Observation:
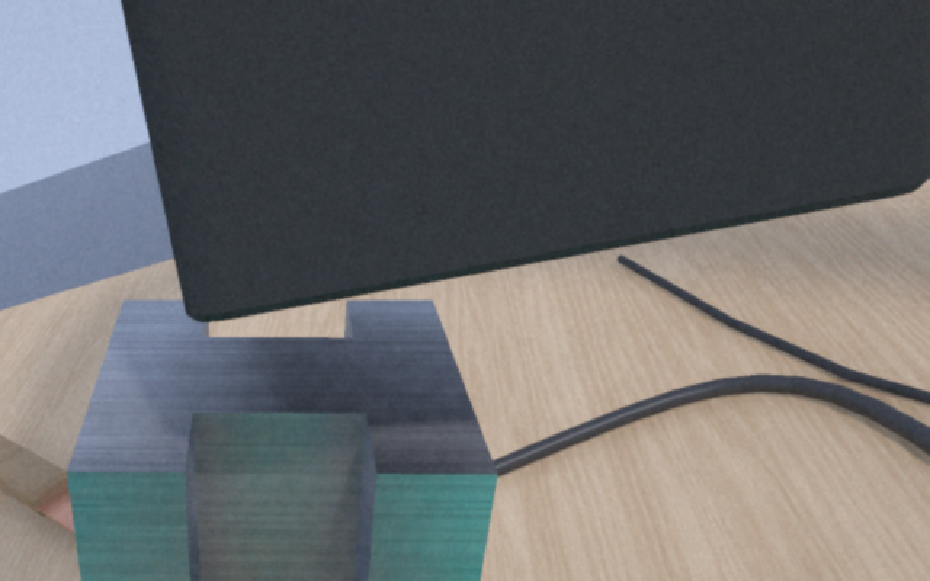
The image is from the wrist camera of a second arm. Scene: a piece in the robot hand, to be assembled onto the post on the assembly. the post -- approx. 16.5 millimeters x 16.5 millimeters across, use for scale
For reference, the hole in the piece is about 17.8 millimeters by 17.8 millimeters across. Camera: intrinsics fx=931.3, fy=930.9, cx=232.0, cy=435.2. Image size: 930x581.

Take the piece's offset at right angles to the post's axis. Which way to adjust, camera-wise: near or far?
Near.
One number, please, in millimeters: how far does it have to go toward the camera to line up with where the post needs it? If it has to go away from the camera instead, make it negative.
+1.5 mm
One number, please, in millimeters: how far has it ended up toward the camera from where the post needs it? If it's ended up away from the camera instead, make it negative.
-1.5 mm
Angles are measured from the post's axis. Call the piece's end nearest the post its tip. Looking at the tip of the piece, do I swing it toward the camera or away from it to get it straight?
Away
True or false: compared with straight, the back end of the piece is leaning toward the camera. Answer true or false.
false
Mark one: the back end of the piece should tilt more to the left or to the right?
right
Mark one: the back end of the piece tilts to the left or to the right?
left
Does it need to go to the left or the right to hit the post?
left
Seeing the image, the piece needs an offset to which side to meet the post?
The left
